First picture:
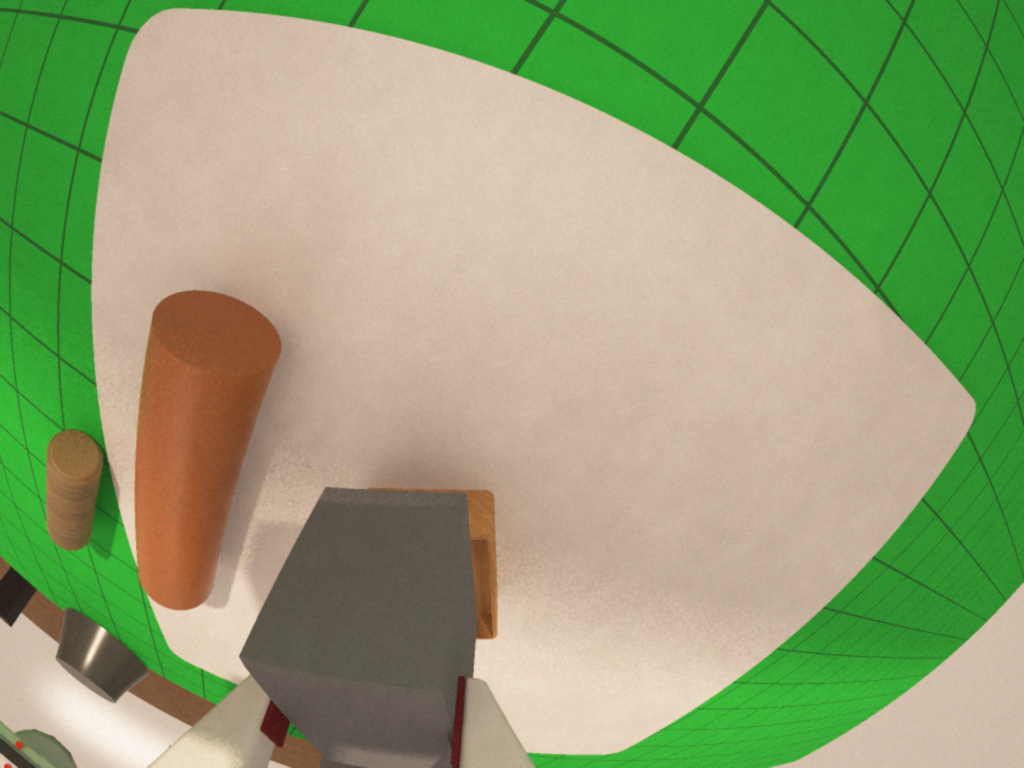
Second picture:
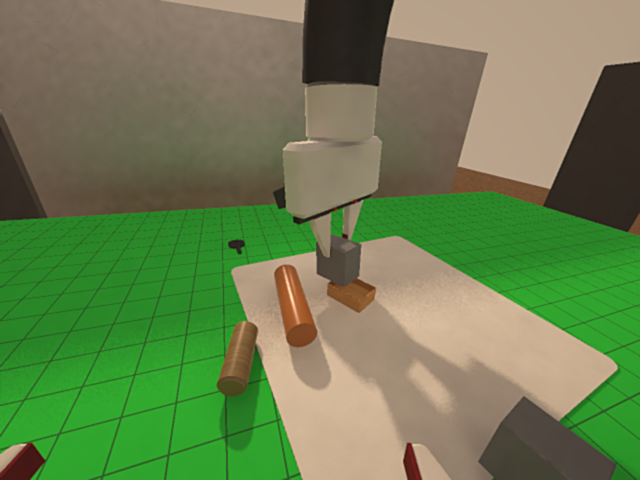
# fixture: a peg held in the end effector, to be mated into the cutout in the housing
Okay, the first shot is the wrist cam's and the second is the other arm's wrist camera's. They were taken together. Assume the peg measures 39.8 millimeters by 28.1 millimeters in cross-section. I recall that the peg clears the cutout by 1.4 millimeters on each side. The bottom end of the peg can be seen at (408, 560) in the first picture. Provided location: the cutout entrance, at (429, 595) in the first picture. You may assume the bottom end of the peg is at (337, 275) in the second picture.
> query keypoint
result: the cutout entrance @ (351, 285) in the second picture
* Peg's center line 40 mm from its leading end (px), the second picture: (338, 244)

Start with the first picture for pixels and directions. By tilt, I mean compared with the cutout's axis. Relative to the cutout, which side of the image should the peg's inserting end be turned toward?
Left

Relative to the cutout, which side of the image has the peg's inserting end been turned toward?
Right

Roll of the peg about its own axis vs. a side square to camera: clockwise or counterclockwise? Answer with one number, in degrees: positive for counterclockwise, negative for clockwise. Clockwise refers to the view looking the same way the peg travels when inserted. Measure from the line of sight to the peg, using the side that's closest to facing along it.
18
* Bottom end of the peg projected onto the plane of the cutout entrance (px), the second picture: (337, 279)
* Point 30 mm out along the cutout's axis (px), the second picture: (354, 262)
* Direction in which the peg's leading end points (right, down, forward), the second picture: [0.00, 0.91, 0.42]

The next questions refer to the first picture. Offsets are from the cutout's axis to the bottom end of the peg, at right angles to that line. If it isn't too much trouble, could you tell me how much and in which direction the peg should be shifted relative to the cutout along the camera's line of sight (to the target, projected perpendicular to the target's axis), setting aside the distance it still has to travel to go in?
18 mm away from the camera

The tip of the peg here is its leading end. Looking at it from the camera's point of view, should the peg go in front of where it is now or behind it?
behind
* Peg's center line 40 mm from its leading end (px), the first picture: (369, 730)
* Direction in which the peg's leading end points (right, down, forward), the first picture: [0.00, -0.41, 0.91]
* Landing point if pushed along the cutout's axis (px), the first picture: (411, 545)

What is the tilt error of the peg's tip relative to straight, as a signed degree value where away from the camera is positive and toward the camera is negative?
+3°

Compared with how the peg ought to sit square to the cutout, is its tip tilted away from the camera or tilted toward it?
Away from the camera
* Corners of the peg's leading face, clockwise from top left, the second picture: (317, 274), (331, 265), (358, 276), (344, 287)
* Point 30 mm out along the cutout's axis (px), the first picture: (415, 702)

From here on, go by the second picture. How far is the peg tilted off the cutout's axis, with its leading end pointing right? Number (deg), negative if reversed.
3

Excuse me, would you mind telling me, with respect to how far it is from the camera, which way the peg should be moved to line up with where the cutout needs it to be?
Nearer the camera
